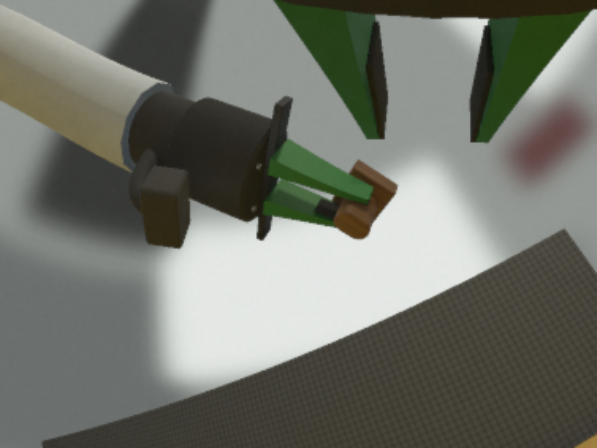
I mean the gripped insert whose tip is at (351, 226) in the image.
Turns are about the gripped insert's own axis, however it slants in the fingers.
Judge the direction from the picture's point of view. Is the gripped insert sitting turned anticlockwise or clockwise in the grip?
clockwise

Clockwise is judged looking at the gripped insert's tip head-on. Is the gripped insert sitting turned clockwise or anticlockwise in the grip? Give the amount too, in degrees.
15° clockwise

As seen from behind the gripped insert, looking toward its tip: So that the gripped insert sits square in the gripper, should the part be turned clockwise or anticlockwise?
clockwise
